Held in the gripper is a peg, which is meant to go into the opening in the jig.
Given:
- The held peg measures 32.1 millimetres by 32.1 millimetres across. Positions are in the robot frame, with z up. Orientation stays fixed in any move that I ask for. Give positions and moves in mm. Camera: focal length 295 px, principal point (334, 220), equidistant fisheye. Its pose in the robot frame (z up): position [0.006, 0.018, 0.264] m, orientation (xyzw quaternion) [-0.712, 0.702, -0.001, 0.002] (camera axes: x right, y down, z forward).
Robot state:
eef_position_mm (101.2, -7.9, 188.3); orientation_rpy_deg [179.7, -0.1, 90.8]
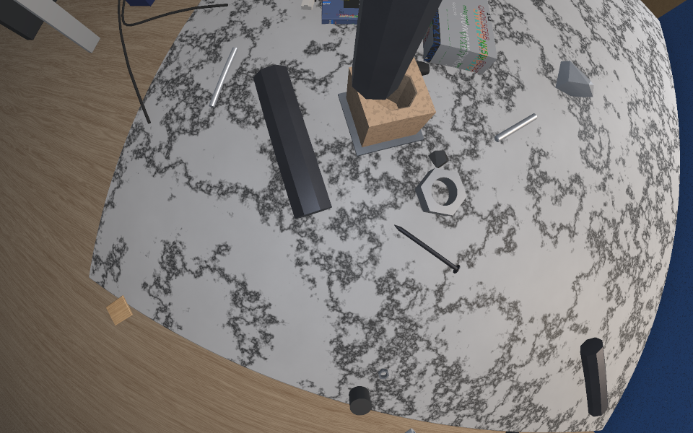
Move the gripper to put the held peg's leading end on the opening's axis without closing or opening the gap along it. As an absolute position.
(101.0, -23.5, 188.3)
